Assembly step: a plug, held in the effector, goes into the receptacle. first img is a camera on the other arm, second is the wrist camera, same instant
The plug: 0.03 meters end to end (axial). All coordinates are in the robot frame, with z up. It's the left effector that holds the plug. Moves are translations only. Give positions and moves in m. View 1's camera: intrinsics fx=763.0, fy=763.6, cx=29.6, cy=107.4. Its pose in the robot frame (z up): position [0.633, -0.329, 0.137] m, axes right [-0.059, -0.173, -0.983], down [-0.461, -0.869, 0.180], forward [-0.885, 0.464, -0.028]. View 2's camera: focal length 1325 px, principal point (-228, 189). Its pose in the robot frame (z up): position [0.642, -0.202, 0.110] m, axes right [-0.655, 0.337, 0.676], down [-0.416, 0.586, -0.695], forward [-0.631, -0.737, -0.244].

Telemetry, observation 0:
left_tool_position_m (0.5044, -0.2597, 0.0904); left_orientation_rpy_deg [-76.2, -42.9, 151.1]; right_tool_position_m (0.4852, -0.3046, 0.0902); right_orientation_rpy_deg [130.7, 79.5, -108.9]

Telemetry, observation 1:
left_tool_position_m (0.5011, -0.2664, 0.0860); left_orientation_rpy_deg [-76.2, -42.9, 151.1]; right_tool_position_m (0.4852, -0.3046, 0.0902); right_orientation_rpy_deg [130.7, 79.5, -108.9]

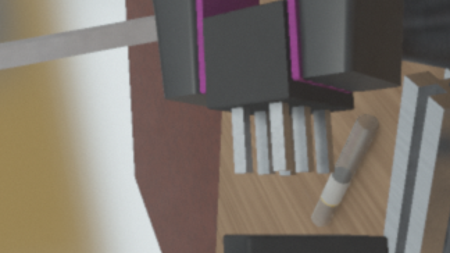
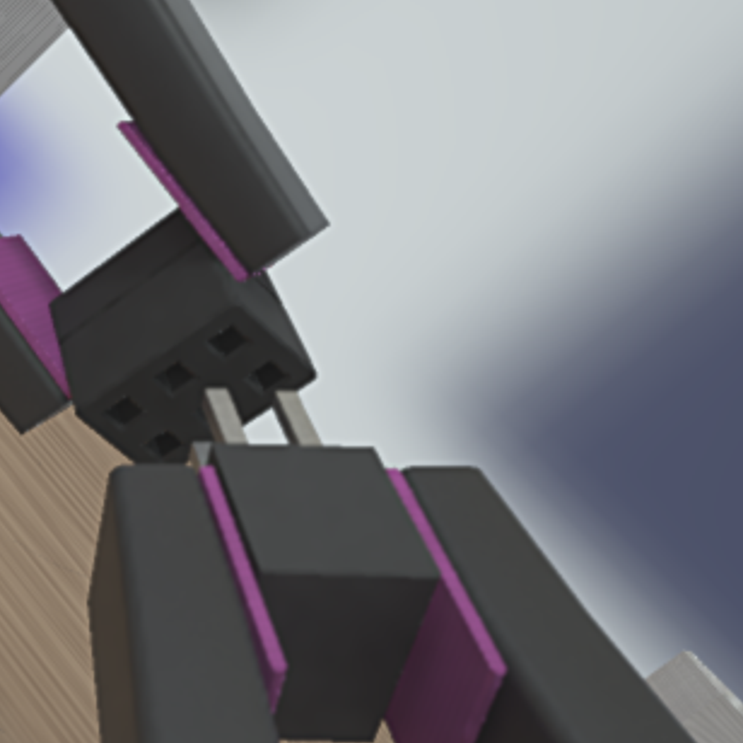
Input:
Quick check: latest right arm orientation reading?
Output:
[130.7, 79.5, -108.9]
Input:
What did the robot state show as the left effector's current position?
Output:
(0.5011, -0.2664, 0.0860)
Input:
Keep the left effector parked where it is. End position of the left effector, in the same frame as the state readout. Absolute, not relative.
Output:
(0.5011, -0.2664, 0.0860)
